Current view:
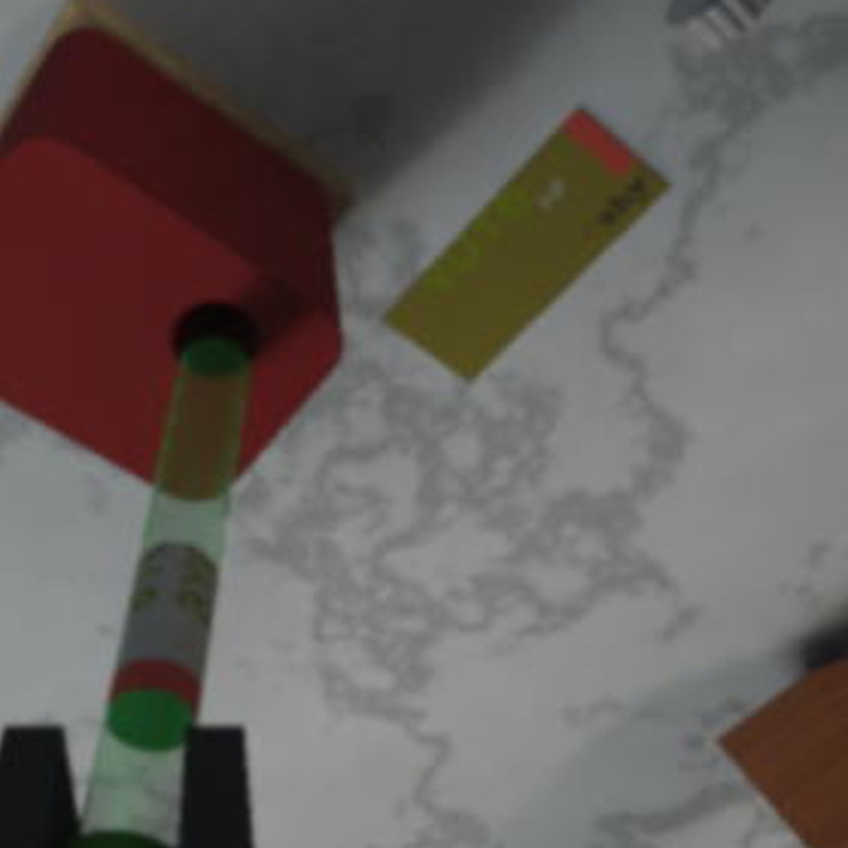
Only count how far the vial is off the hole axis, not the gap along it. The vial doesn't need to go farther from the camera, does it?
No, it doesn't.

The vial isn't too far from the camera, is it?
Yes, it is.

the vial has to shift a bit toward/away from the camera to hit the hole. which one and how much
toward, 3.5 mm

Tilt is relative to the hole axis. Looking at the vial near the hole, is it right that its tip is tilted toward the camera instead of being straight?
Yes

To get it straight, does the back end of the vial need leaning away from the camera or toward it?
Toward the camera

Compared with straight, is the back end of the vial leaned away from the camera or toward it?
Away from the camera

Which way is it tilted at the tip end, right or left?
right

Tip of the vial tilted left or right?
Right

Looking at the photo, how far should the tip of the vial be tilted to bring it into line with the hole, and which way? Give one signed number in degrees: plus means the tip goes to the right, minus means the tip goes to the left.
-4°
